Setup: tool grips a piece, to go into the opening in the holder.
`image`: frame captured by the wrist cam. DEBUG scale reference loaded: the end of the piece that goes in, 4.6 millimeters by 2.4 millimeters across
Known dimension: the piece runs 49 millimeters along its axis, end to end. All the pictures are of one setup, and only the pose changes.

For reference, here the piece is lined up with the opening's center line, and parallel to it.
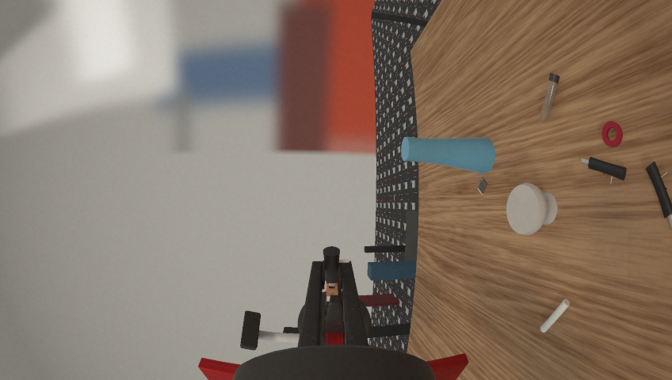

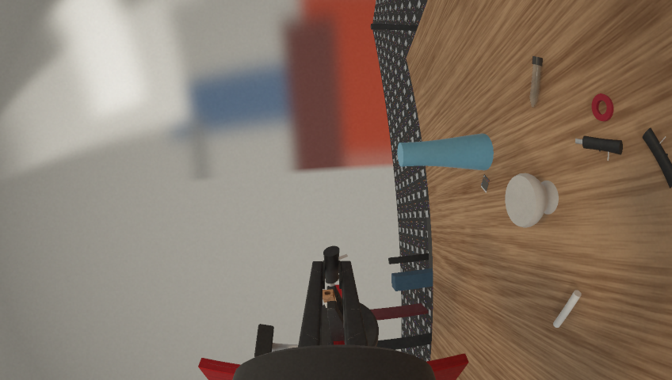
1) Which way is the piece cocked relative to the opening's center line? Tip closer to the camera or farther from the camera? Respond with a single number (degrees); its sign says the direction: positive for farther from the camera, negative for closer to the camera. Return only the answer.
5

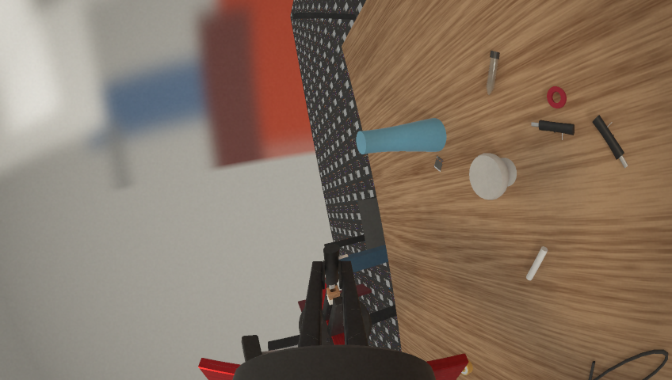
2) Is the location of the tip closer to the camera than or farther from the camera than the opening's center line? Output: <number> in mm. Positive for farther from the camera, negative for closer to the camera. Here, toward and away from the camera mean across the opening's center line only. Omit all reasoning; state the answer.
-1.3
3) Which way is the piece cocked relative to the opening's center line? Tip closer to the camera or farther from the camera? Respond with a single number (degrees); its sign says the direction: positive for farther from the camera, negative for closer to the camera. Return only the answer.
-5

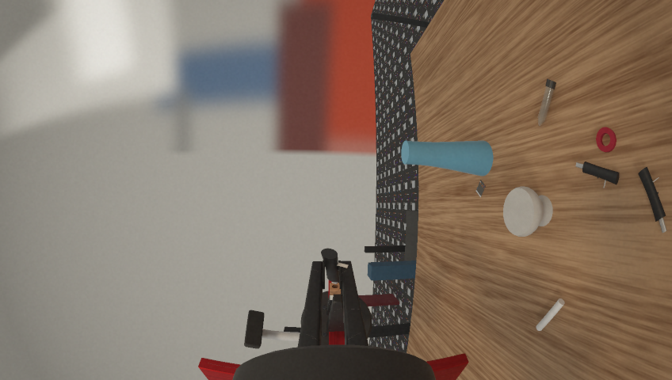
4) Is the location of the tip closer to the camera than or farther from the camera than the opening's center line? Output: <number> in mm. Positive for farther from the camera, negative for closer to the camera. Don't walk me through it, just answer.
-2.1
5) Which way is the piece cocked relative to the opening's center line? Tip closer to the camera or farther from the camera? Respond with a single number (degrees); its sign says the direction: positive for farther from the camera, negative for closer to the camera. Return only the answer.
5

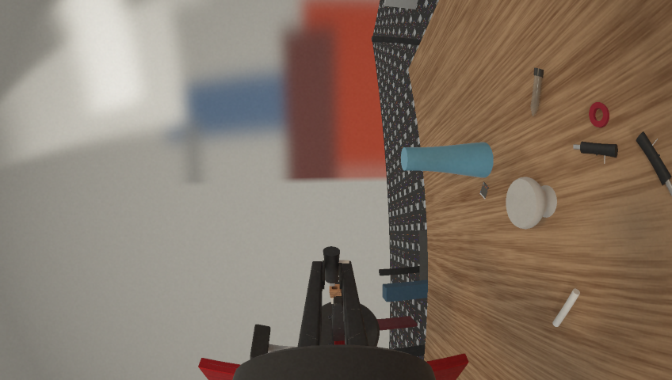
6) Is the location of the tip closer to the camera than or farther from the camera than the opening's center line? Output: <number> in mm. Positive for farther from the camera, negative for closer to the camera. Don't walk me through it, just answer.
-2.2
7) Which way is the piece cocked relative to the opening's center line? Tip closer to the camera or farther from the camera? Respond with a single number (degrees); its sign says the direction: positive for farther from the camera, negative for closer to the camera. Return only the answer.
7

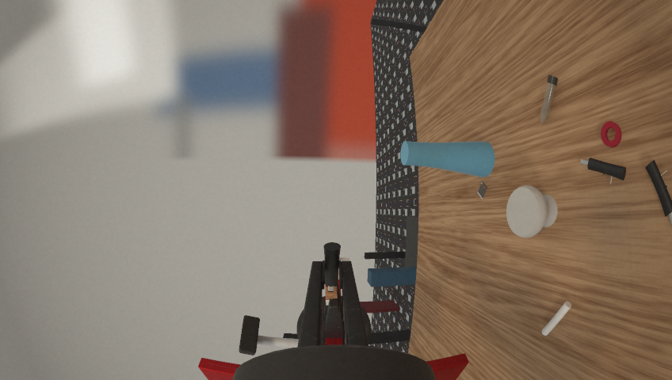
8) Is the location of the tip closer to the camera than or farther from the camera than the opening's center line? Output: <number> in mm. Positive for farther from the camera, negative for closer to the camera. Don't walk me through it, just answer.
-1.7
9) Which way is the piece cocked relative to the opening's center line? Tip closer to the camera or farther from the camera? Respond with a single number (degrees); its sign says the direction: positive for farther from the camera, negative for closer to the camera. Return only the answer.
-8

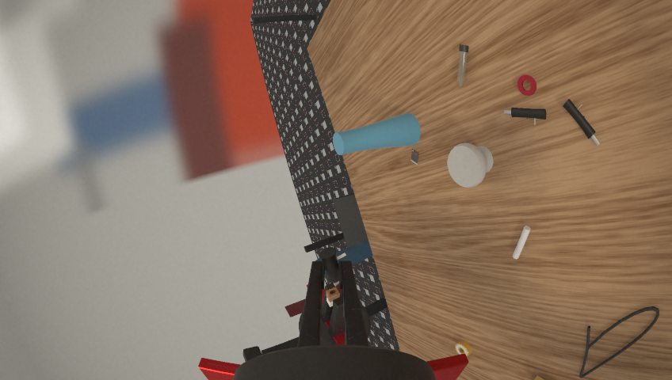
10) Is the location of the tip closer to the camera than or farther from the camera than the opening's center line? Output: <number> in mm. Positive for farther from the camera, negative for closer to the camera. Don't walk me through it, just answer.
2.3
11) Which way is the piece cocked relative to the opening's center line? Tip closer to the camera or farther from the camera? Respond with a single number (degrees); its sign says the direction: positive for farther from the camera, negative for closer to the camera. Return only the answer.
3

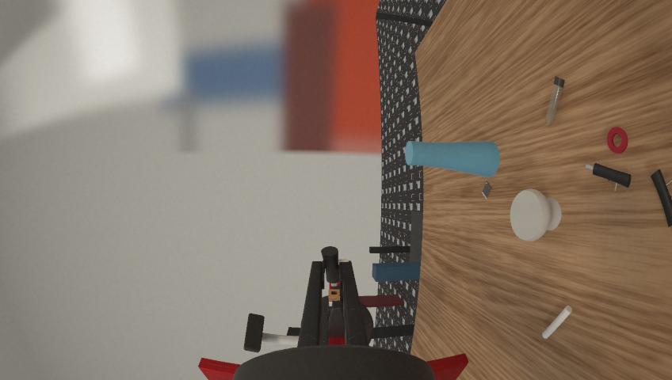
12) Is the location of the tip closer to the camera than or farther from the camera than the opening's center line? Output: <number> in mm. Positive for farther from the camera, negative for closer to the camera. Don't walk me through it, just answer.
3.5
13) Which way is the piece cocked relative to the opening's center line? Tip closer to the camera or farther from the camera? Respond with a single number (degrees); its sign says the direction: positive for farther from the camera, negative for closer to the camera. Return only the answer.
0
